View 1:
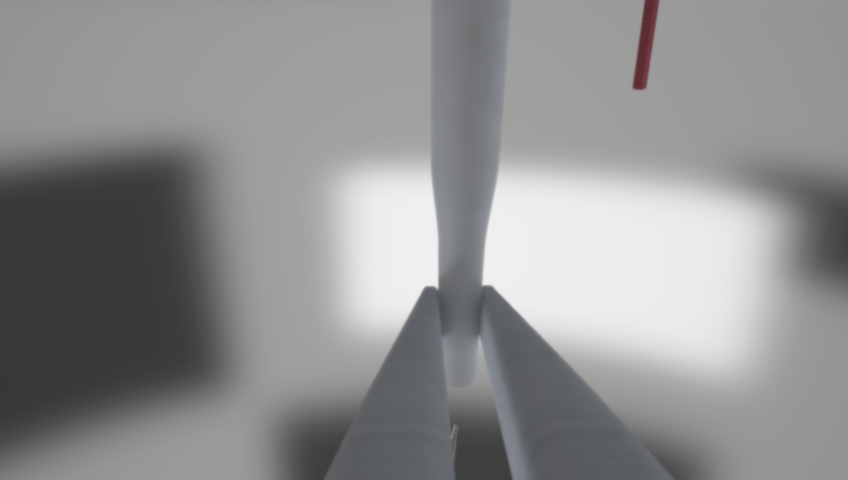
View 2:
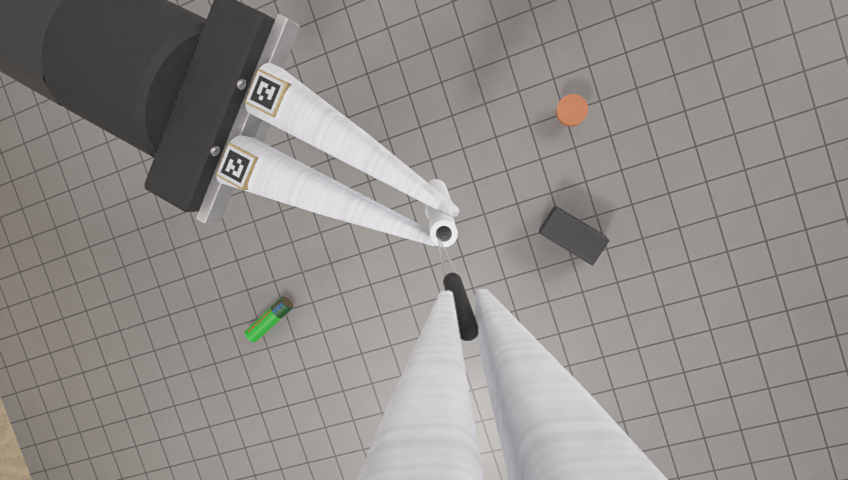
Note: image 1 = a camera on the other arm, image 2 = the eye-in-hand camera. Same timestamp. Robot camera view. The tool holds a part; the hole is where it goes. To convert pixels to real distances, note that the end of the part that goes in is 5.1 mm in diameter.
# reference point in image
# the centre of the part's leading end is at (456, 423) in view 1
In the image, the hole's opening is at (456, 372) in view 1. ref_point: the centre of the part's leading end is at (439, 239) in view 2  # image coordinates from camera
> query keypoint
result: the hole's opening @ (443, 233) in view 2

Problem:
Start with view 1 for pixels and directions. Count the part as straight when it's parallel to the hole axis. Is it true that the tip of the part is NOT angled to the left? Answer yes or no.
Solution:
yes
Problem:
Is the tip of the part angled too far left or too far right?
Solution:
Too far right
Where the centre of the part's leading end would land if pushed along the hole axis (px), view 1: (458, 380)
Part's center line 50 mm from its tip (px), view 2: (454, 289)
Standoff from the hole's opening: 19 mm
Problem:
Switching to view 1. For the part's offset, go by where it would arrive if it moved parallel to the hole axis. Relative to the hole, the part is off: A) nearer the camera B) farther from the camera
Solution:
A
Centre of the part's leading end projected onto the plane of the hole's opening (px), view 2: (437, 230)
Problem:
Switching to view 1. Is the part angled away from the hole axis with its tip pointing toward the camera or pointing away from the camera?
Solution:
Toward
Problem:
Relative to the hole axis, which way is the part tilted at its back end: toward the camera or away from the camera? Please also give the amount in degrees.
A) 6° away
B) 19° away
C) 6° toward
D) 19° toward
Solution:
A
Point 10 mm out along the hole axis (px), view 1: (455, 395)
